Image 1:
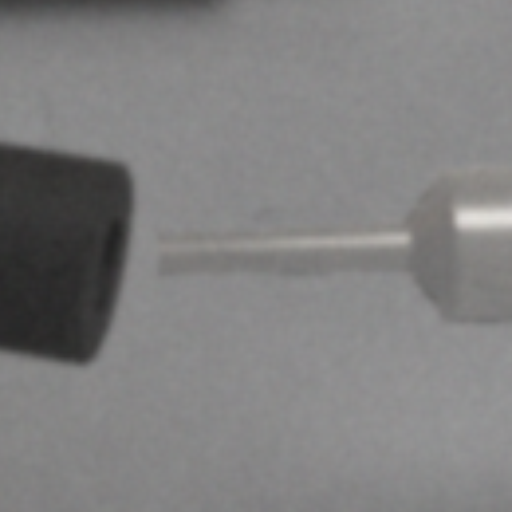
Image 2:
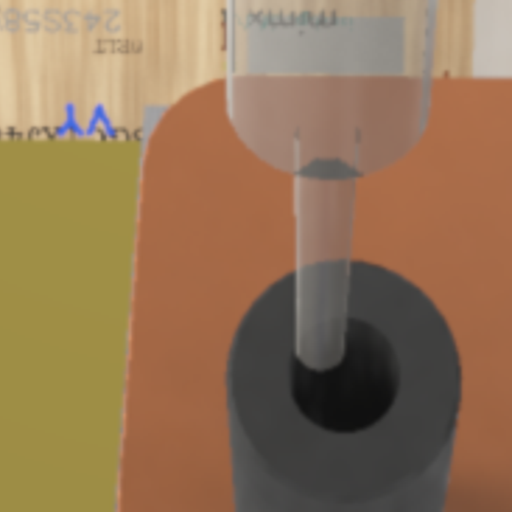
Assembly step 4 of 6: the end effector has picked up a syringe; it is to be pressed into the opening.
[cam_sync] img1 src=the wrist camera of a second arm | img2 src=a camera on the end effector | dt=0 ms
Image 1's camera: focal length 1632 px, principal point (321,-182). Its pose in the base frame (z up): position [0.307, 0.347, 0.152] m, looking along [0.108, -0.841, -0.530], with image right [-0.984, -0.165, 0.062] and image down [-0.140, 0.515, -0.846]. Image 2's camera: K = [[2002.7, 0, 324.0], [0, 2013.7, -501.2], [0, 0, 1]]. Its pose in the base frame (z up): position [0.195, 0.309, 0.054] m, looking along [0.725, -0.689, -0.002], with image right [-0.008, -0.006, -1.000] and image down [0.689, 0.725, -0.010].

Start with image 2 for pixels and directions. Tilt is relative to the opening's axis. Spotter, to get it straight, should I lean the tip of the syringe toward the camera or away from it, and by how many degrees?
Away from the camera, 16°
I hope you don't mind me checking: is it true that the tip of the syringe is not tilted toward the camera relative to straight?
No
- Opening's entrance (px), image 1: (108,263)
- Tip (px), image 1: (156,254)
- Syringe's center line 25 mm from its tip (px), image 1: (466,245)
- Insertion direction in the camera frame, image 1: [-0.98, -0.14, 0.11]
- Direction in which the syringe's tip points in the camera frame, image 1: [-0.99, 0.00, -0.14]
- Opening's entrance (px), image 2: (344,374)
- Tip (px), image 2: (319,348)
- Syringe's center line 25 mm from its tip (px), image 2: (329,75)
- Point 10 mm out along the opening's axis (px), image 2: (346,314)
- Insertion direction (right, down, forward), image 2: [-0.01, 0.69, 0.73]
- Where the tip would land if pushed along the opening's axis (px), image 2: (319,370)
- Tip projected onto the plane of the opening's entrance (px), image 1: (109,246)
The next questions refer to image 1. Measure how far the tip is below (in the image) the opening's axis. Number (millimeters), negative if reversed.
-1.3
